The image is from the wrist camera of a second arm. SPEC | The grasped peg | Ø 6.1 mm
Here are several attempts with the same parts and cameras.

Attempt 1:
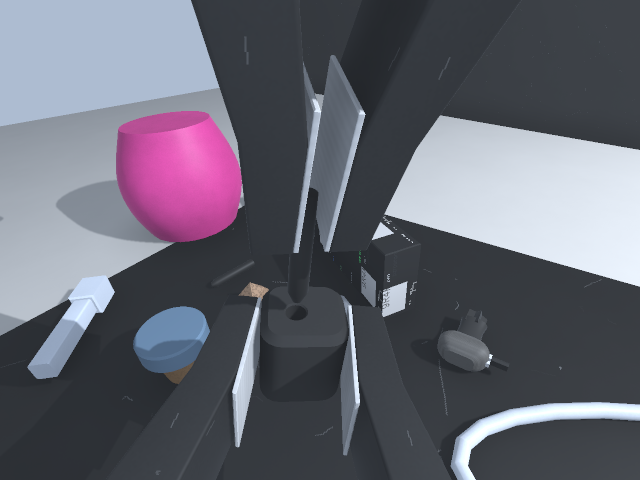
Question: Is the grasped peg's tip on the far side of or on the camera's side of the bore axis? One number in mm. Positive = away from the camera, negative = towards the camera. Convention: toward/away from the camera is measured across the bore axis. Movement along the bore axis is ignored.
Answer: 0.0
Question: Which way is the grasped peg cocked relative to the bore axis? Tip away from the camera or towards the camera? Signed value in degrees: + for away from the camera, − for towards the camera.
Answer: 0.0
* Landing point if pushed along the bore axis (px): (296, 311)
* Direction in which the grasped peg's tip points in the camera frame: [-0.10, 0.83, 0.54]

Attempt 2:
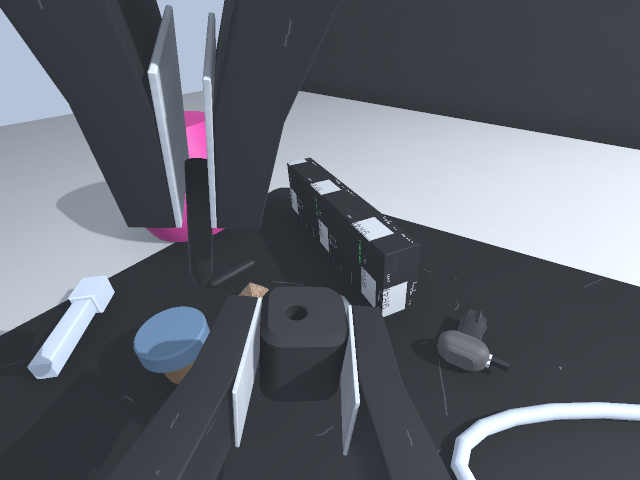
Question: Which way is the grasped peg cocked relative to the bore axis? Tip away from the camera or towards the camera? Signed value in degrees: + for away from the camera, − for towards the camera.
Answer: -0.4
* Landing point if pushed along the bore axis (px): (204, 307)
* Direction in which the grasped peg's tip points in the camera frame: [-0.16, 0.84, 0.52]

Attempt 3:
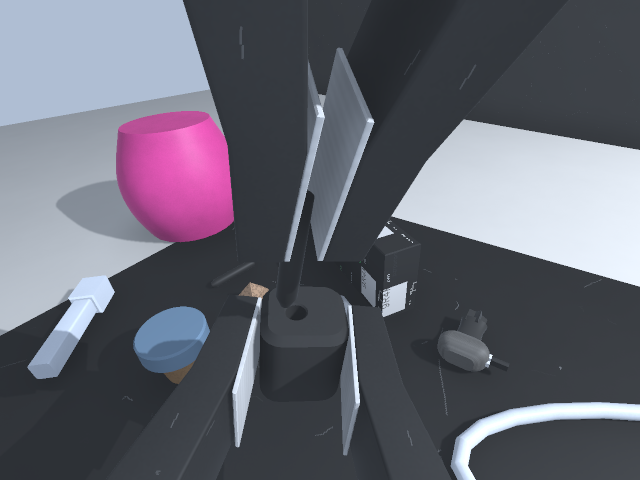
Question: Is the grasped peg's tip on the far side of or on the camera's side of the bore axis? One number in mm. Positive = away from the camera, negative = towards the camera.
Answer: -4.3
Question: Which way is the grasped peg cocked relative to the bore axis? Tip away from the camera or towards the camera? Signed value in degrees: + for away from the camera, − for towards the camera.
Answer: +2.7
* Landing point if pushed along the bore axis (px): (284, 321)
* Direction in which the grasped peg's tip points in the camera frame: [-0.16, 0.80, 0.58]

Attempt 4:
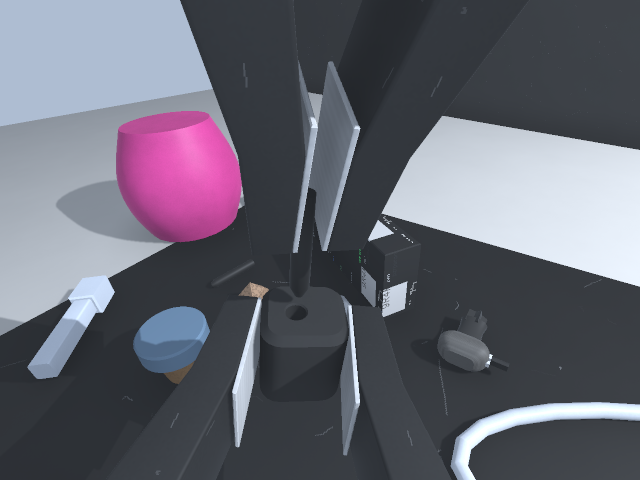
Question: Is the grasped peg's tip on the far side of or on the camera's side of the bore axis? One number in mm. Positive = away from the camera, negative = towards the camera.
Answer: +3.9
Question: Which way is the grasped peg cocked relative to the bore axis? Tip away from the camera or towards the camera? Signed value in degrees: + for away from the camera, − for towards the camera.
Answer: +2.4
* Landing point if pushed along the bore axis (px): (298, 302)
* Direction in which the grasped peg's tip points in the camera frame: [-0.07, 0.81, 0.58]

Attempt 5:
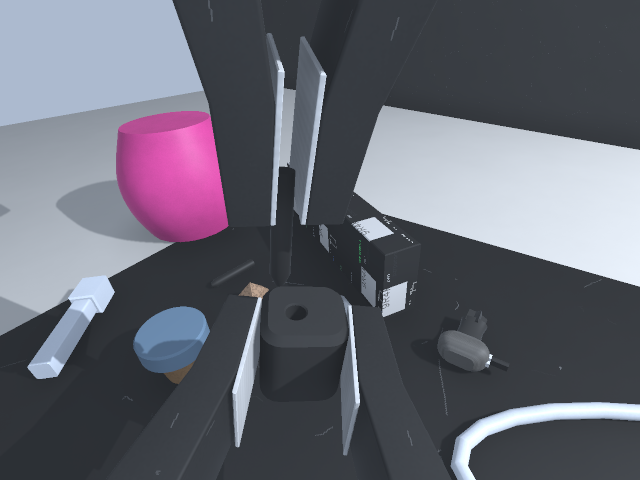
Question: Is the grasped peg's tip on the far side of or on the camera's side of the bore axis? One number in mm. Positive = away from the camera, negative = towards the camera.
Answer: +4.1
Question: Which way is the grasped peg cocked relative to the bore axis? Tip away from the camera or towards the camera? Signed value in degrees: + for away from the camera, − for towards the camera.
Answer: -4.1
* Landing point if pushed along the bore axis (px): (278, 301)
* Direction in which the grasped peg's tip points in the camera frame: [-0.08, 0.87, 0.48]

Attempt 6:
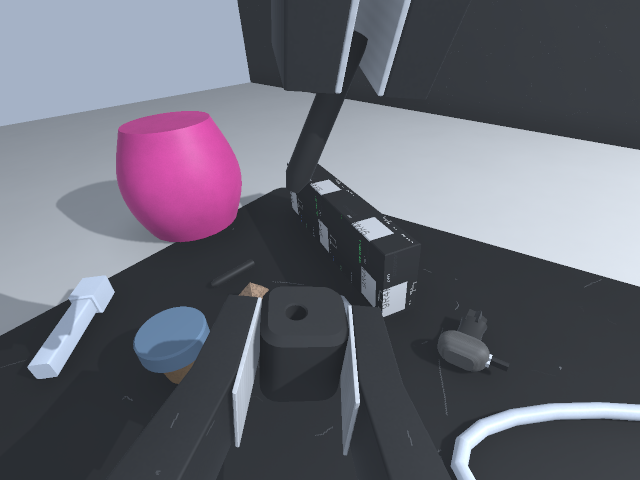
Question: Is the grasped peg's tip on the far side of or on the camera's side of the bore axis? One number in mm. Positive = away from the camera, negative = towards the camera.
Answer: -0.9
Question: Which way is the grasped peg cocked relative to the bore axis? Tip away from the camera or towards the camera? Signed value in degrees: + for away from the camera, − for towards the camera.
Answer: -12.6
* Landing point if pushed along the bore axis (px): (284, 313)
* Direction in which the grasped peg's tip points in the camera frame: [-0.40, 0.86, 0.31]

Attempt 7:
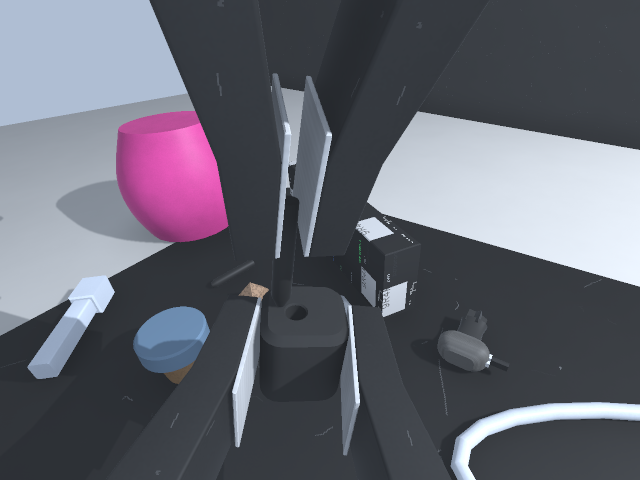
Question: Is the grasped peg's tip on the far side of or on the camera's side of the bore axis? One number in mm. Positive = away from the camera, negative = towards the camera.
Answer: +2.8
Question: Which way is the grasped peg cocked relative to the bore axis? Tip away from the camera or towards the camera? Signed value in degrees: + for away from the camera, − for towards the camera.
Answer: -2.6
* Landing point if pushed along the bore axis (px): (280, 304)
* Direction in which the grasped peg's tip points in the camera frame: [-0.11, 0.86, 0.51]
